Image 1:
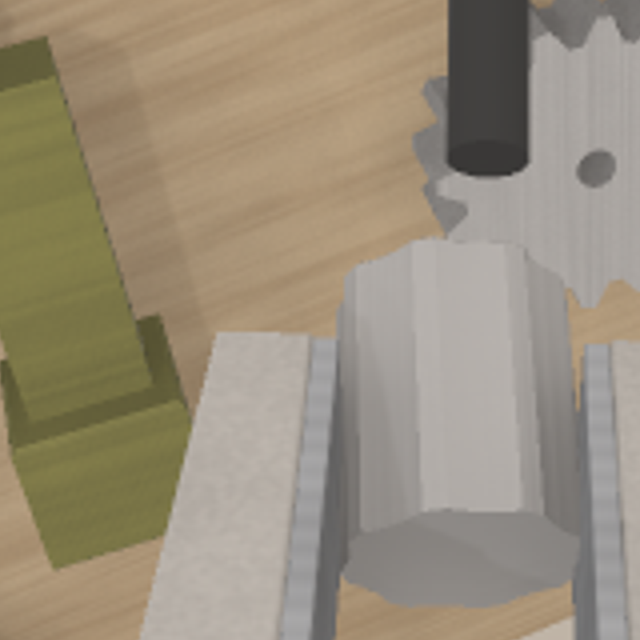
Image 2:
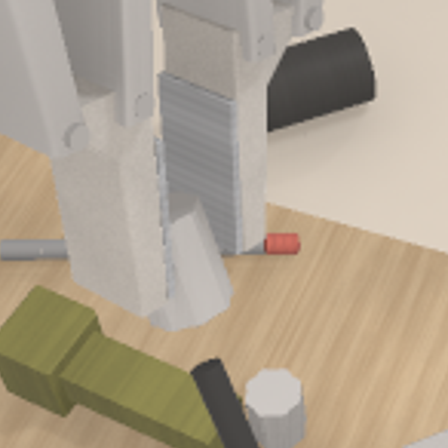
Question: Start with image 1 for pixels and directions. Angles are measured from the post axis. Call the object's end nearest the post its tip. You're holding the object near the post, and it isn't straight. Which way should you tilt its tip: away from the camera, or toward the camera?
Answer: toward
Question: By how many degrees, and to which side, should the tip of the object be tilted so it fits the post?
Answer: 4° to the right
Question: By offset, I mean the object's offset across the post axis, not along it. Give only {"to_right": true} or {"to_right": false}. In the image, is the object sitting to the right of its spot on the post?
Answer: {"to_right": false}
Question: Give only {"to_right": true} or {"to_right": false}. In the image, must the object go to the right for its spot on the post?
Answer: {"to_right": true}
